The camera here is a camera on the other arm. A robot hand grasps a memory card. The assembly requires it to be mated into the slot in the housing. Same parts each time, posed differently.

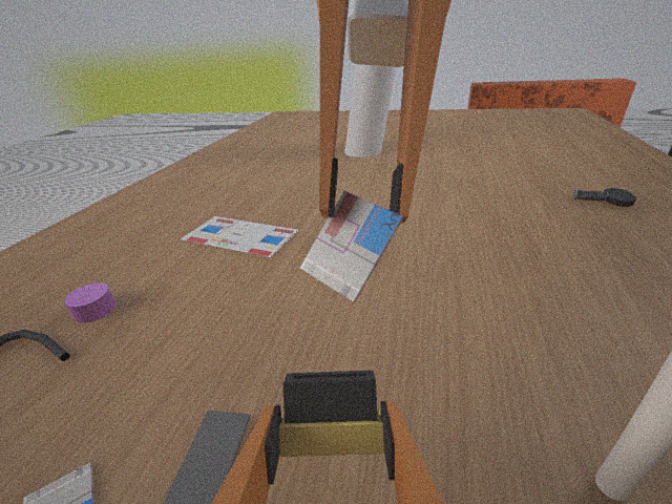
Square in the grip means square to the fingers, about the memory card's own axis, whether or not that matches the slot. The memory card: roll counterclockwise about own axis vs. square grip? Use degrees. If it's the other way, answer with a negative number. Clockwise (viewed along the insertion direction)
-27

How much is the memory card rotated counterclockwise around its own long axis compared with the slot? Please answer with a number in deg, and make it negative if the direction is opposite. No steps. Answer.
-27

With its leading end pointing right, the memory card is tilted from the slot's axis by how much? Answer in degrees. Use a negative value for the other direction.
-32

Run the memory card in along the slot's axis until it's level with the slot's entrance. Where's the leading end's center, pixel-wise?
(330, 375)

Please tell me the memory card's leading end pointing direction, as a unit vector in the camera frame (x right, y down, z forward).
[-0.50, 0.87, -0.01]

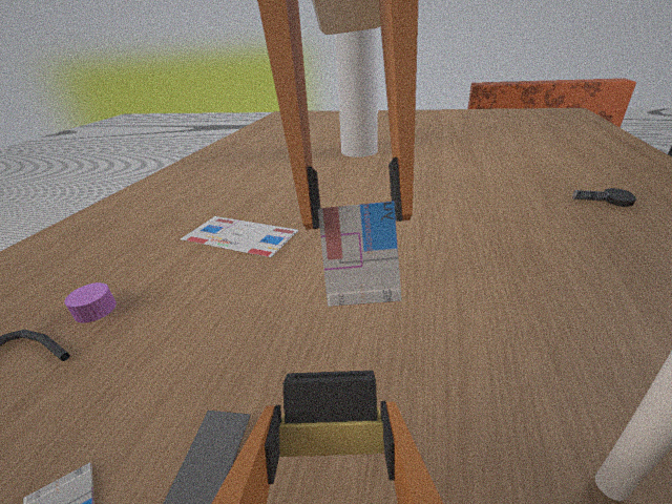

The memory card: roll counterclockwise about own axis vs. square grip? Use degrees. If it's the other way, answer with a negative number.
0

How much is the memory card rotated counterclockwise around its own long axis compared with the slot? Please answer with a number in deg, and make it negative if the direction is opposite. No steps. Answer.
-3

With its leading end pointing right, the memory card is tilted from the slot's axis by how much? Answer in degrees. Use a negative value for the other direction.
3

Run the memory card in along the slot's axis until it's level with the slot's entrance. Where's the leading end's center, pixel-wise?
(367, 379)

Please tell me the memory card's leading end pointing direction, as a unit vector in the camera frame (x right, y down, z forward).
[0.09, 0.99, 0.11]

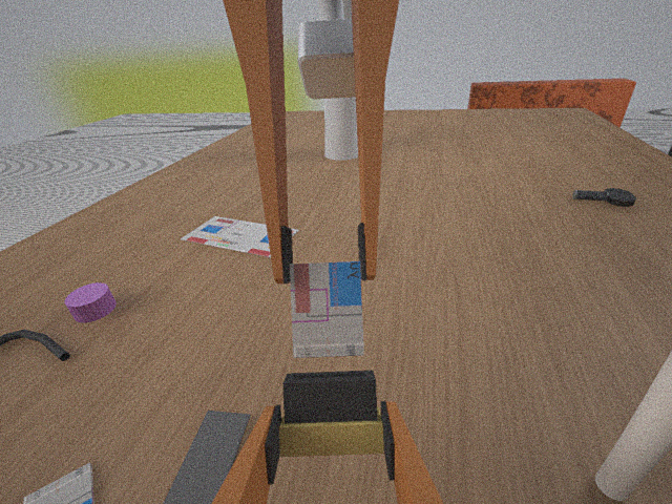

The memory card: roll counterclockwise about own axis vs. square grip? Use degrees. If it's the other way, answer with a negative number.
0

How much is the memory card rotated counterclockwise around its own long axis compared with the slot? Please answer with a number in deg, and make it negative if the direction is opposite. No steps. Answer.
0

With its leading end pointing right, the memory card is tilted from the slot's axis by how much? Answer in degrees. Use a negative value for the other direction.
0

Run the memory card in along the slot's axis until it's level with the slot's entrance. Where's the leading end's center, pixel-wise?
(329, 375)

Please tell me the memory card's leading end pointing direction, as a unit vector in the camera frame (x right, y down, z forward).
[0.04, 1.00, 0.01]

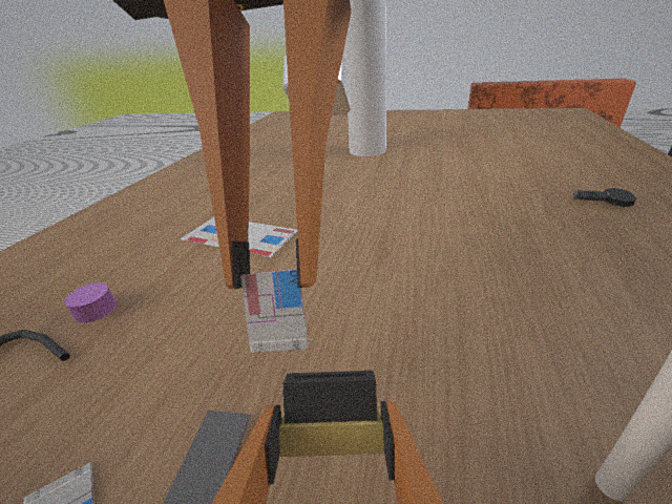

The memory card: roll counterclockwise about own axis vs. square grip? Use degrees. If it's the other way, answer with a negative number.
0

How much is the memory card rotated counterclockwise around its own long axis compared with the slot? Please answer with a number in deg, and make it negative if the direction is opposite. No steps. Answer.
-8

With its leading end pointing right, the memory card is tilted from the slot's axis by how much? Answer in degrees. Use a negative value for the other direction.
4

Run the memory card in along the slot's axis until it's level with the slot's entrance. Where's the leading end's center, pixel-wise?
(279, 358)

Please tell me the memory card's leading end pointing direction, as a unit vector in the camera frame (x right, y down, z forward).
[0.11, 0.99, 0.03]

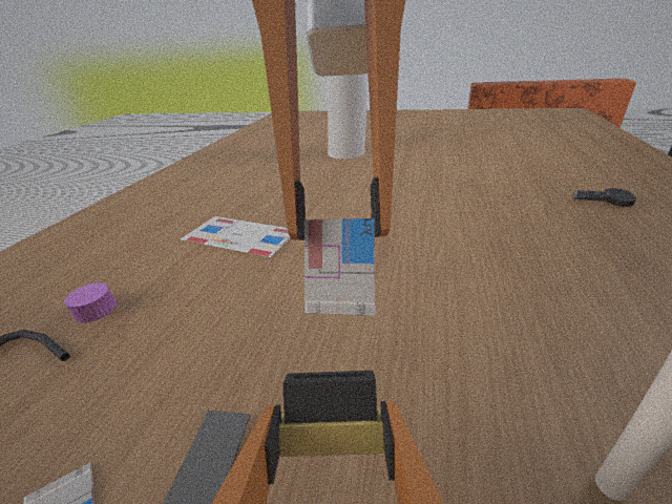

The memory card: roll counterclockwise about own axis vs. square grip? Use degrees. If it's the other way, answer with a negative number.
-13

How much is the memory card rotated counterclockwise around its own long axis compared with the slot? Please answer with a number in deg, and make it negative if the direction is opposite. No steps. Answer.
-13

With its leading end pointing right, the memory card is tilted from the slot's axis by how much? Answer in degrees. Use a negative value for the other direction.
-2

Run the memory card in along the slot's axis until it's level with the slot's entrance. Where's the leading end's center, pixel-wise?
(341, 376)

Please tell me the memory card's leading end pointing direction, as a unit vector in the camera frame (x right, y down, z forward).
[0.00, 1.00, 0.01]

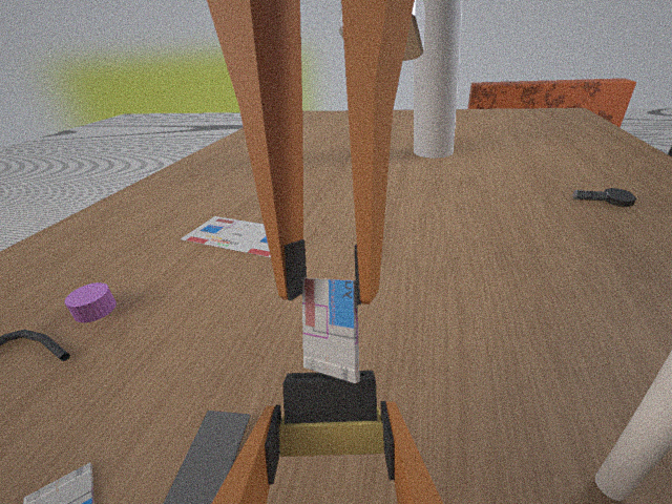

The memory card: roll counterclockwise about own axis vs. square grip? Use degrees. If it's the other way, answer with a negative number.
-24

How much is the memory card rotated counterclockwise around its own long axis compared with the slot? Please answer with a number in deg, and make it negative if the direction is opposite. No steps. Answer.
-42

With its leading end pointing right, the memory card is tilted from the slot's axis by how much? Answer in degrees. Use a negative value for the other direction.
-1

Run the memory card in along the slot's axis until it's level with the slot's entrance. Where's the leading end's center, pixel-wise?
(329, 377)

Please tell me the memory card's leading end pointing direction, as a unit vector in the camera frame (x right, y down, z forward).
[0.02, 1.00, 0.00]

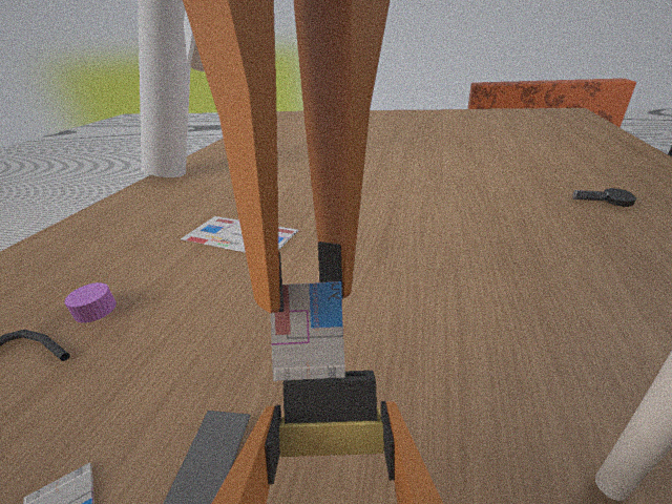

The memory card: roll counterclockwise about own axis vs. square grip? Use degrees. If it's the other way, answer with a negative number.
-31

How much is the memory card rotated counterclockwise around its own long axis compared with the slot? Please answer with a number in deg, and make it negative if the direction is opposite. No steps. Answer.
2

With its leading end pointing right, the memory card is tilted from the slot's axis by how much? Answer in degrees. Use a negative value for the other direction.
0

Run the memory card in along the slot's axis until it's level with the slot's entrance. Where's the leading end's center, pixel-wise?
(309, 378)

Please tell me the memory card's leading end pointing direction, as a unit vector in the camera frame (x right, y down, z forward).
[0.04, 1.00, 0.01]

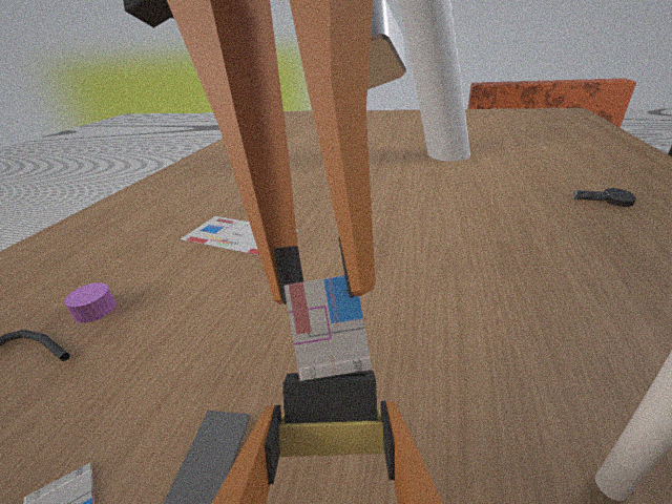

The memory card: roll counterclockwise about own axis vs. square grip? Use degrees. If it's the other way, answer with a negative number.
23

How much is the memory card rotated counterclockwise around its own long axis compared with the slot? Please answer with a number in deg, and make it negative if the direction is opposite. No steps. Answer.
-1

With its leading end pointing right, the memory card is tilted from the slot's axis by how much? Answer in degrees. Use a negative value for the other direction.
7

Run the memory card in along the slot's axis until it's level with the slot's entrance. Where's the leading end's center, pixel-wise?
(336, 379)

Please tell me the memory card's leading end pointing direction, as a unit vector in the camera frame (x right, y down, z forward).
[0.17, 0.99, 0.00]
